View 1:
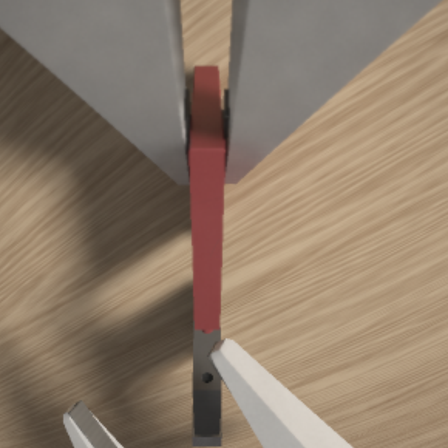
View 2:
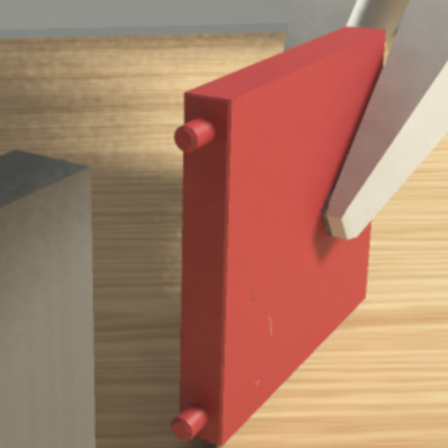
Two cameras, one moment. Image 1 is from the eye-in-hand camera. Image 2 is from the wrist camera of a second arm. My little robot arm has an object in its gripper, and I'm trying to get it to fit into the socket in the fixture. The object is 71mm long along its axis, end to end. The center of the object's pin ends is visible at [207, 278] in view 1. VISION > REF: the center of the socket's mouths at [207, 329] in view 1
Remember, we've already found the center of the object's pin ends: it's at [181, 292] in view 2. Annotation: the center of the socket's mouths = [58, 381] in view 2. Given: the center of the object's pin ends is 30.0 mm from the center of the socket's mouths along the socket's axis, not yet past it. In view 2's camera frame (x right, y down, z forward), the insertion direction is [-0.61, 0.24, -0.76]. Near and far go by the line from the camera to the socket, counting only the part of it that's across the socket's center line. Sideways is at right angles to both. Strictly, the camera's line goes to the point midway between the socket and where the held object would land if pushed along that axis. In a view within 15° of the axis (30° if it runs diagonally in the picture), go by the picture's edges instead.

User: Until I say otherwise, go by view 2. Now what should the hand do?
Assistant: It's lined up and straight, so slide it straight in.
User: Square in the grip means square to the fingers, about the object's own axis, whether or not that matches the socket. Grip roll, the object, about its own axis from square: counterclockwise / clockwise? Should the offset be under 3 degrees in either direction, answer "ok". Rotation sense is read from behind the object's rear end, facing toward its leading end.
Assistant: ok
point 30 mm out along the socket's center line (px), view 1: [207, 278]
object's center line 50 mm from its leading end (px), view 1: [206, 161]
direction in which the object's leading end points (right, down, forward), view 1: [0.01, 0.74, 0.68]
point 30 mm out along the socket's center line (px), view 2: [181, 292]
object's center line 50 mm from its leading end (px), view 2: [316, 194]
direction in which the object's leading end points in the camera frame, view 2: [-0.61, 0.24, -0.76]
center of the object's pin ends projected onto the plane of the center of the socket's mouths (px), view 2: [58, 381]
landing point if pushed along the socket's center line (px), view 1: [207, 329]
